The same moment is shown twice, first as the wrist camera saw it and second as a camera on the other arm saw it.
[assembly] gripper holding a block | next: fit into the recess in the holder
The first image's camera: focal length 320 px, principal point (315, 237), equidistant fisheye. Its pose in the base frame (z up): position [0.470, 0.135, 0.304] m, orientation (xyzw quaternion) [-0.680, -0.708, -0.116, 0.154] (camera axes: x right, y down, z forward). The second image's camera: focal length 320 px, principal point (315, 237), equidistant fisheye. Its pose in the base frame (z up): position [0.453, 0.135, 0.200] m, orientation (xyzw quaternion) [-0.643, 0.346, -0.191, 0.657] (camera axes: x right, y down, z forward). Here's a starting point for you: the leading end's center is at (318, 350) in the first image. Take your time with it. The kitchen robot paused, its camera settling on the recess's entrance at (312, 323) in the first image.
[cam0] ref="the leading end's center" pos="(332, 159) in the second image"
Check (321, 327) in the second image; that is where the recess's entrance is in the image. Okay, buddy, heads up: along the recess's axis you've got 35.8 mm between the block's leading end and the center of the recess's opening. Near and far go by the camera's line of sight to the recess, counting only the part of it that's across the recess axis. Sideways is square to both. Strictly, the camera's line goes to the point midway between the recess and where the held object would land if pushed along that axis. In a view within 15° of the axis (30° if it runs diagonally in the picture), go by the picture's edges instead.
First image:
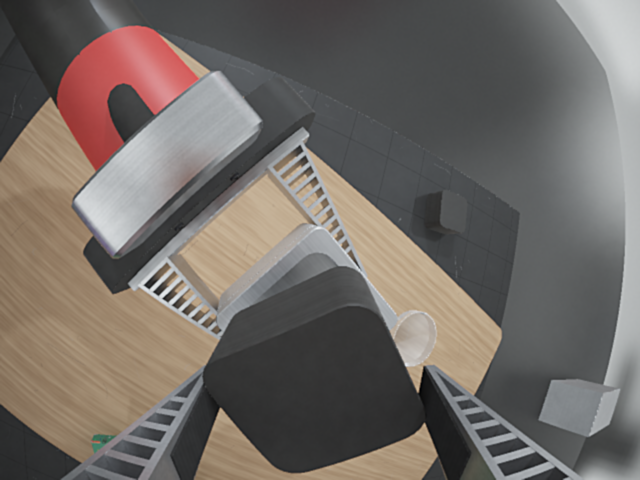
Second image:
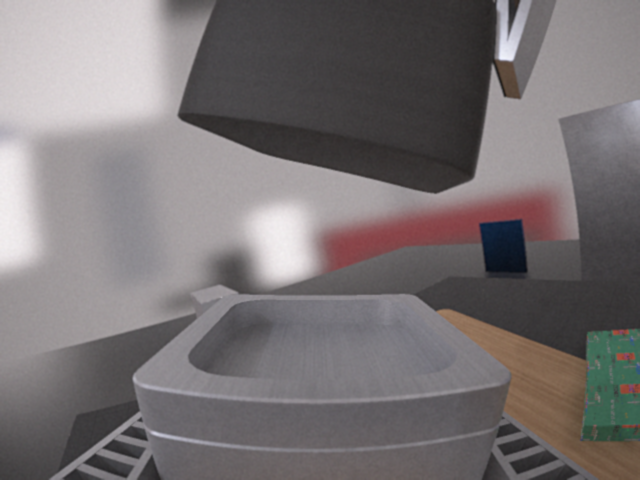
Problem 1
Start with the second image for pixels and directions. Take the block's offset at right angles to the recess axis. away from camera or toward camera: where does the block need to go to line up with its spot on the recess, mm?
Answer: away from camera, 7 mm
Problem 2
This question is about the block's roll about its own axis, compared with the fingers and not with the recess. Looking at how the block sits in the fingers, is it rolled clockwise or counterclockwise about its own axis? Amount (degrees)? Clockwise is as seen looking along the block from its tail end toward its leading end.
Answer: 27° counterclockwise
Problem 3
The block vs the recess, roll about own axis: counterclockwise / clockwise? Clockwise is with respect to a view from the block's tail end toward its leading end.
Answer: Clockwise
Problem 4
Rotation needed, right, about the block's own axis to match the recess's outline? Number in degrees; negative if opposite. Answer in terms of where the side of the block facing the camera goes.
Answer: +13
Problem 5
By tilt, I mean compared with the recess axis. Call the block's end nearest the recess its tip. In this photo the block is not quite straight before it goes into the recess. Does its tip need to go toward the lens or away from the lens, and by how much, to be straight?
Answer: Toward the lens, 4°
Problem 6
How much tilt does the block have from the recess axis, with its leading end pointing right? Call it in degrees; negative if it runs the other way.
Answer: -14
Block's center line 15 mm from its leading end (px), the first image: (318, 376)
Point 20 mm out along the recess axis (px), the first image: (324, 341)
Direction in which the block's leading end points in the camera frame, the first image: [0.00, -0.20, 0.98]
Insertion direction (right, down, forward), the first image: [-0.23, -0.10, 0.97]
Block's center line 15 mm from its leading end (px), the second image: (349, 89)
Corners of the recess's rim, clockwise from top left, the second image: (239, 298), (400, 298), (473, 368), (171, 370)
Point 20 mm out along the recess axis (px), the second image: (321, 238)
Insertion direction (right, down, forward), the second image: [0.00, 1.00, 0.06]
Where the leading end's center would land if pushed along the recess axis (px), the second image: (331, 339)
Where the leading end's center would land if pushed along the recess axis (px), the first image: (298, 314)
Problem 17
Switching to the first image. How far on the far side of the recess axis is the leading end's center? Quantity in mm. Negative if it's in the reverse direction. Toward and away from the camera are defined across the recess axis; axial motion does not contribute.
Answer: -7
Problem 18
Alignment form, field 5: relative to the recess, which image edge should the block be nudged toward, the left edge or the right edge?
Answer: Right edge
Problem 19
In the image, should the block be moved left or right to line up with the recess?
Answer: Right
